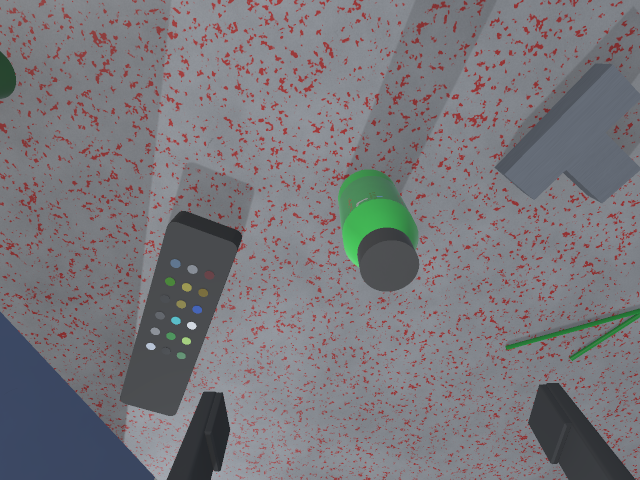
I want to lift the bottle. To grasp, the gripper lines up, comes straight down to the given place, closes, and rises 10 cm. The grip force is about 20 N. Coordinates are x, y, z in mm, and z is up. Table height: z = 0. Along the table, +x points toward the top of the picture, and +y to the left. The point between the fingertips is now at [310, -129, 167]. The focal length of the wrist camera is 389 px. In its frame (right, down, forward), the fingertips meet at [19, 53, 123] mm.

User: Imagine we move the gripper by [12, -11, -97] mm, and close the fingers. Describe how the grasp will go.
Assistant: It's held firmly, and lifts cleanly.

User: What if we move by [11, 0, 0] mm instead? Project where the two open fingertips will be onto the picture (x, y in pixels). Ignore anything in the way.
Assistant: [223, 384] and [541, 376]

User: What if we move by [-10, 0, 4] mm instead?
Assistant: [227, 442] and [531, 435]
